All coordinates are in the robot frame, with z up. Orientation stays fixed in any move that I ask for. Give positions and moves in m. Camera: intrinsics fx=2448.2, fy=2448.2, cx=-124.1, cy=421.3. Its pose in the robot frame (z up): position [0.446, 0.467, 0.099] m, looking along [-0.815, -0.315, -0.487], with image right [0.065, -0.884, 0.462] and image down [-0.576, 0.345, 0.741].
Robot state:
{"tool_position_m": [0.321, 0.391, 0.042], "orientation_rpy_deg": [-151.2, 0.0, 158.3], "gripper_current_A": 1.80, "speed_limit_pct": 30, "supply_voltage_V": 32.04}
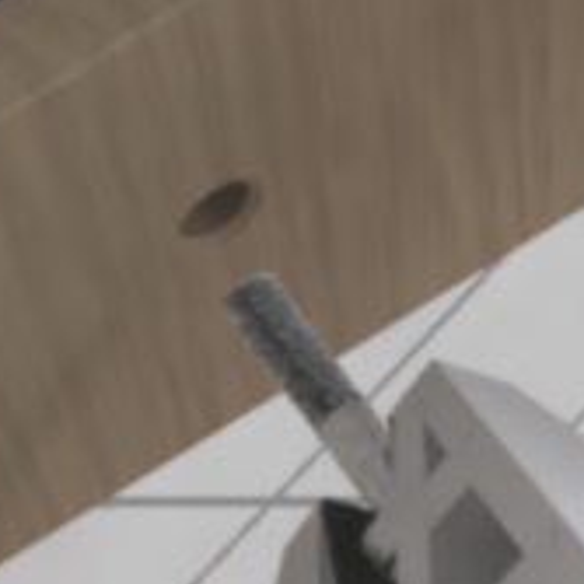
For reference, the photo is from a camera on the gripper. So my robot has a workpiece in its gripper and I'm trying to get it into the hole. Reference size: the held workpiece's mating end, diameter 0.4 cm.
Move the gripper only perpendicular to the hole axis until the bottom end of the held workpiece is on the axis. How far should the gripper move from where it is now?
[-0.001, -0.003, 0.000]
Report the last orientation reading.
[-151.2, 0.0, 158.3]
